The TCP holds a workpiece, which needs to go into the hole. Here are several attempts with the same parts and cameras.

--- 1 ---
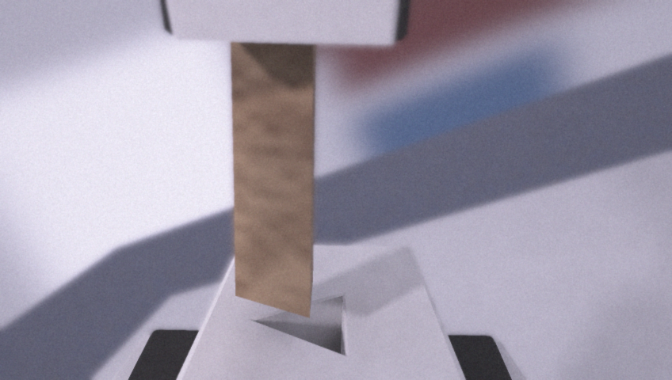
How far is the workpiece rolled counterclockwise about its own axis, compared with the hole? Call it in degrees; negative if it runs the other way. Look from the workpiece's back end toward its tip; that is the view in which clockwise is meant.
0
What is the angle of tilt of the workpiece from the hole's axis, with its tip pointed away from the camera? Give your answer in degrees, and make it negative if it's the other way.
-5
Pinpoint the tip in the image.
[286, 296]
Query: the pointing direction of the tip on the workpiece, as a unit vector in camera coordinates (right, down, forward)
[-0.02, 0.98, 0.21]

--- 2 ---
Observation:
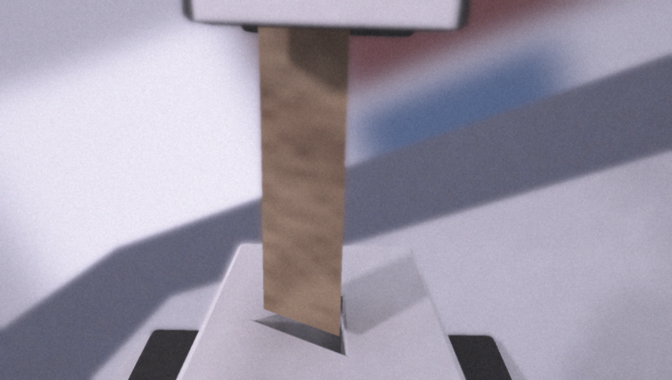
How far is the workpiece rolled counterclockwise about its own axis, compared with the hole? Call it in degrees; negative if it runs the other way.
0
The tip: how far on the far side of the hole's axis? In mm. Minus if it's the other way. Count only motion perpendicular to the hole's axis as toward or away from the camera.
0.0
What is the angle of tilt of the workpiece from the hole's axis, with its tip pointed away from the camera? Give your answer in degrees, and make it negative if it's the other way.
0
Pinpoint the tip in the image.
[313, 310]
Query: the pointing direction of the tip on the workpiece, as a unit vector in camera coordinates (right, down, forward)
[-0.03, 0.96, 0.29]

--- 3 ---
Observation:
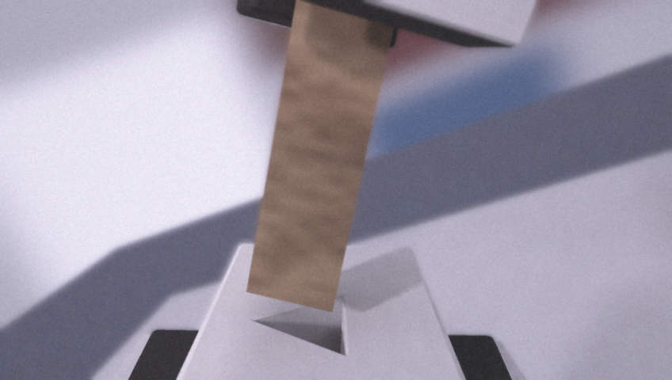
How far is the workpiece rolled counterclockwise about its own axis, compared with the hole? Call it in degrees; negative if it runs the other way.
23
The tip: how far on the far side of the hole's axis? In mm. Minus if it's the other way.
2.2
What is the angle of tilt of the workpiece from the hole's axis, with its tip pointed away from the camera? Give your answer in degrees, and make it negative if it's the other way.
-4
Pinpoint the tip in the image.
[293, 291]
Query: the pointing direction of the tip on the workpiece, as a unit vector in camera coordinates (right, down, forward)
[-0.20, 0.96, 0.21]

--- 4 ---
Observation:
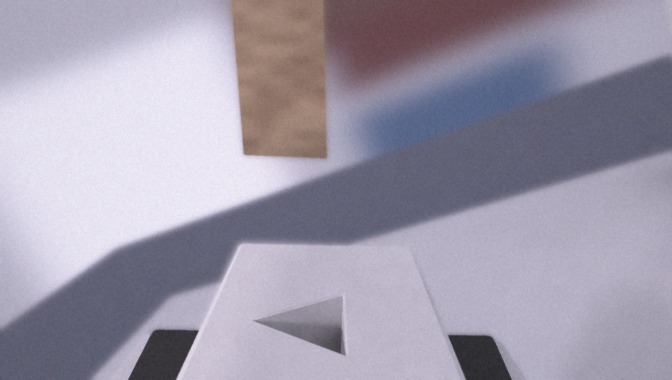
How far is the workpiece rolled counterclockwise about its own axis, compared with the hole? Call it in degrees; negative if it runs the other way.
15
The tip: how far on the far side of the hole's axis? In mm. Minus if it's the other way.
7.1
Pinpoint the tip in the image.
[293, 151]
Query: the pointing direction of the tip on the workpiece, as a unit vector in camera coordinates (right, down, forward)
[0.02, 0.96, 0.29]

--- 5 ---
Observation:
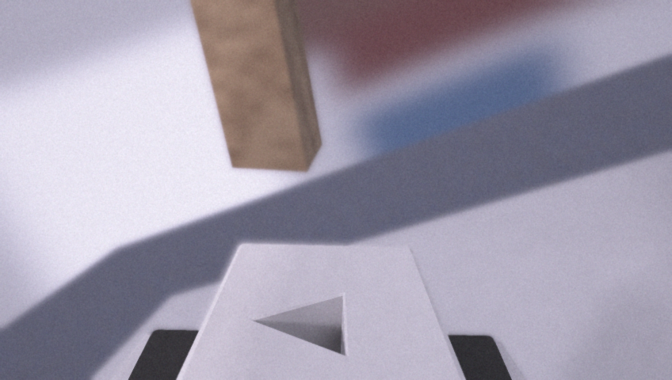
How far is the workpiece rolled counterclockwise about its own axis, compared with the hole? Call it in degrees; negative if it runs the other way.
-7
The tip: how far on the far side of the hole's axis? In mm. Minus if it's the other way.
-3.0
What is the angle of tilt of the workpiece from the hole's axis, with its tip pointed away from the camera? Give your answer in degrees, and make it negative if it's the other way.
1
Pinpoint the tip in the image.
[287, 160]
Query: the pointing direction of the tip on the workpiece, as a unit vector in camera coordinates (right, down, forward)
[0.17, 0.93, 0.32]

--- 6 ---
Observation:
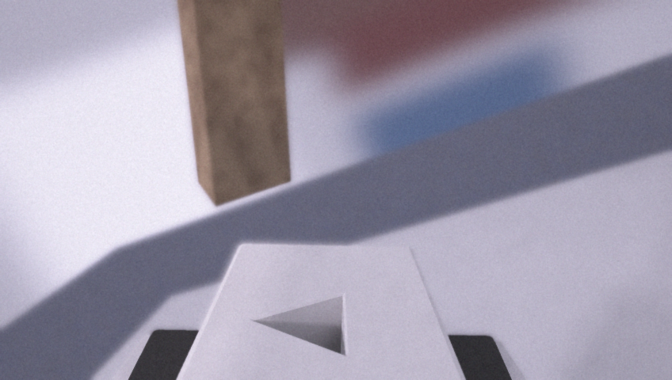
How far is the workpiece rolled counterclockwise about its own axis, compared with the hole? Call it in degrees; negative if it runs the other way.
-36
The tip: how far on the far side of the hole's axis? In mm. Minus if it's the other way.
-3.5
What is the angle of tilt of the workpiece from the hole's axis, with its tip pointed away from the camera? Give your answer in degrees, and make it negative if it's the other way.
-2
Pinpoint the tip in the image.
[235, 189]
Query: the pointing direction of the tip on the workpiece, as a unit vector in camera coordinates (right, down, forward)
[0.03, 0.96, 0.27]

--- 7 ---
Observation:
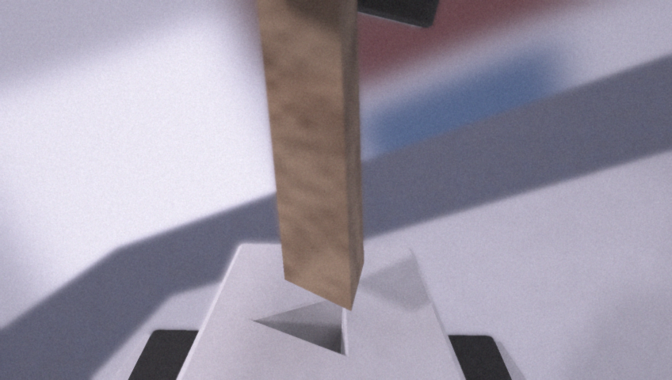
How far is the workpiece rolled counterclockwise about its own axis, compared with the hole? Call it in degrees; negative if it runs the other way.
-12
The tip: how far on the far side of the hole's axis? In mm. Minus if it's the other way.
0.2
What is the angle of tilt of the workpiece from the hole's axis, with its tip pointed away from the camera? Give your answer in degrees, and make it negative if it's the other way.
4
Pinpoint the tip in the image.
[333, 282]
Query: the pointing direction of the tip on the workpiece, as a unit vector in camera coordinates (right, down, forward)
[0.05, 0.93, 0.37]

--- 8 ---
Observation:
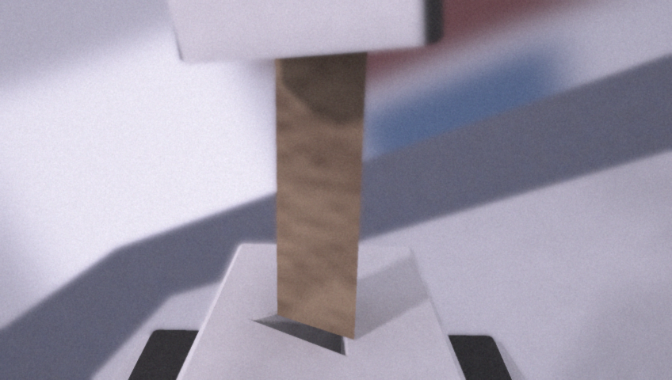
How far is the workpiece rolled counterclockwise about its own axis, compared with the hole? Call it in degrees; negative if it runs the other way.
2
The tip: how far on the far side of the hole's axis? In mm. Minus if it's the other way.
1.1
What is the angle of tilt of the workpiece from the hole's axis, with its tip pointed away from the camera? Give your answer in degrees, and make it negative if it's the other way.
0
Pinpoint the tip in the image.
[326, 314]
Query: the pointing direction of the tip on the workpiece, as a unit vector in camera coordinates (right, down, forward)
[-0.03, 0.96, 0.29]
